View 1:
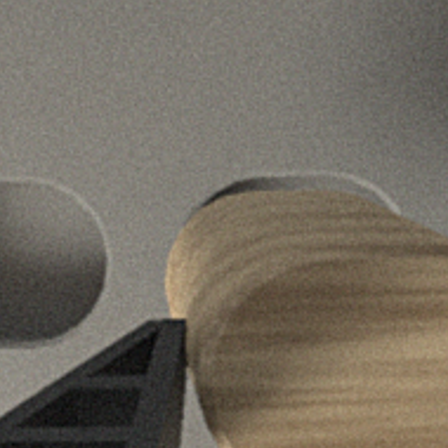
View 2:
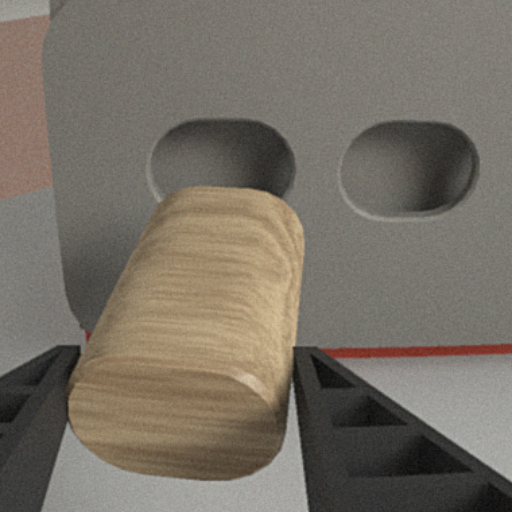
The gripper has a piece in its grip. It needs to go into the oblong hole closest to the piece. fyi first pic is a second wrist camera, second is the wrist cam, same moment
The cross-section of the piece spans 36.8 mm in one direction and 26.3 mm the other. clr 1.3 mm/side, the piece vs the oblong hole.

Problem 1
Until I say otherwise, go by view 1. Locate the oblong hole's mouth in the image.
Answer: (295, 258)
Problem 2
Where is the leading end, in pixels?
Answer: (288, 278)
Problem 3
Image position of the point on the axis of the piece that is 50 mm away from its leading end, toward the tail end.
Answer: (352, 345)
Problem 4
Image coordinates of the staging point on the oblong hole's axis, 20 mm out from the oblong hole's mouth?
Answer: (297, 276)
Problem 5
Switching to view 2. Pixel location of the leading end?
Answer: (225, 237)
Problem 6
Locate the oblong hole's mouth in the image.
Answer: (221, 171)
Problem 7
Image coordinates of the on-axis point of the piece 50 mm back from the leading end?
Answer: (188, 365)
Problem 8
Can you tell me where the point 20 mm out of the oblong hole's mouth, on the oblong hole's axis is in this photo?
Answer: (219, 201)
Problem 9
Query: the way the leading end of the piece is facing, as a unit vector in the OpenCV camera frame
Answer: [0.13, -0.45, 0.88]
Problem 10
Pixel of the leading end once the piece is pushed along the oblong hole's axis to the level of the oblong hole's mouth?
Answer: (226, 178)
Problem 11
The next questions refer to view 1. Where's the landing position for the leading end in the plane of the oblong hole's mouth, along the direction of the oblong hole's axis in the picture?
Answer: (285, 247)
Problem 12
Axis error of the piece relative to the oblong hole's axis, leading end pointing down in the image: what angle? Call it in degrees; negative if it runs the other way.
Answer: 0.2
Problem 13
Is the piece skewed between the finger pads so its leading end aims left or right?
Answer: left
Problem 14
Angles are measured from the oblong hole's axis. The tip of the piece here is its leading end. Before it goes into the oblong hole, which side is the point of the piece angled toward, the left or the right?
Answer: It's angled toward the left.
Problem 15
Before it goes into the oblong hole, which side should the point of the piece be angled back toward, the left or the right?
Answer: It should be angled back toward the right.
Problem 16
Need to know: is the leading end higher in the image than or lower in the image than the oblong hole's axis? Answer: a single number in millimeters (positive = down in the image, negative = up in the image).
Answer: -2
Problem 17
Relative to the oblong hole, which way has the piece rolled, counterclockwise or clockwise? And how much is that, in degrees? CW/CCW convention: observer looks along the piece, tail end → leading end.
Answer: 0.0°
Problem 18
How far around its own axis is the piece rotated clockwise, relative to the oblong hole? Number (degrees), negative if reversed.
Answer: 0.0
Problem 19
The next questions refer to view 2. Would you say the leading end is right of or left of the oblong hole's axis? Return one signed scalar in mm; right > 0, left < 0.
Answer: 2
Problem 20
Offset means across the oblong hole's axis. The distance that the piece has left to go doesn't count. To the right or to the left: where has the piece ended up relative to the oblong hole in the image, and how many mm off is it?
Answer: To the right, 2 mm
